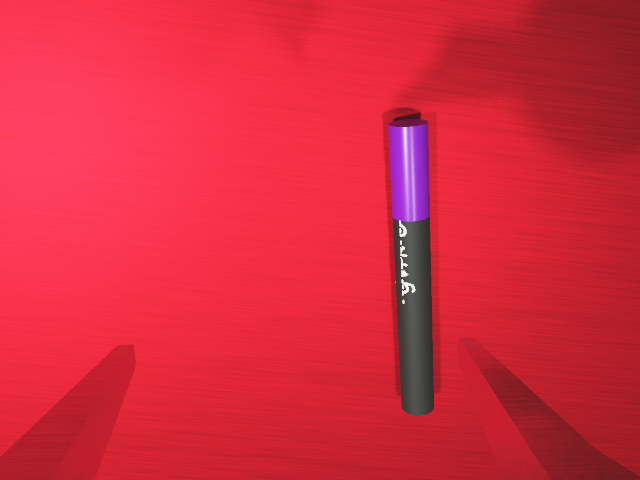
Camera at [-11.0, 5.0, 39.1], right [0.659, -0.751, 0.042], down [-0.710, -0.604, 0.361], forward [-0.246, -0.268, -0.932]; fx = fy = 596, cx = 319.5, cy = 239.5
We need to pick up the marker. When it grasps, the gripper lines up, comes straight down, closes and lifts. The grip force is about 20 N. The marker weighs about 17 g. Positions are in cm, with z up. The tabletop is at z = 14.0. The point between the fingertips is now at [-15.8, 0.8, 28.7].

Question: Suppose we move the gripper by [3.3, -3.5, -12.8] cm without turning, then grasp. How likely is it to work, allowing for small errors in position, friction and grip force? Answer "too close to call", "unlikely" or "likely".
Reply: unlikely

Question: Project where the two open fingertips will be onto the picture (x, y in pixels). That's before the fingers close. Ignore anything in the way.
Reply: [333, 177] and [493, 175]

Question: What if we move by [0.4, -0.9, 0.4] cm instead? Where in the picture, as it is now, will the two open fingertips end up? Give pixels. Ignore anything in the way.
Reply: [179, 378] and [508, 371]

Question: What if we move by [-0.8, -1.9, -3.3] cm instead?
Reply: [207, 345] and [451, 340]

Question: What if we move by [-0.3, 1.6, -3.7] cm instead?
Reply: [110, 248] and [368, 245]
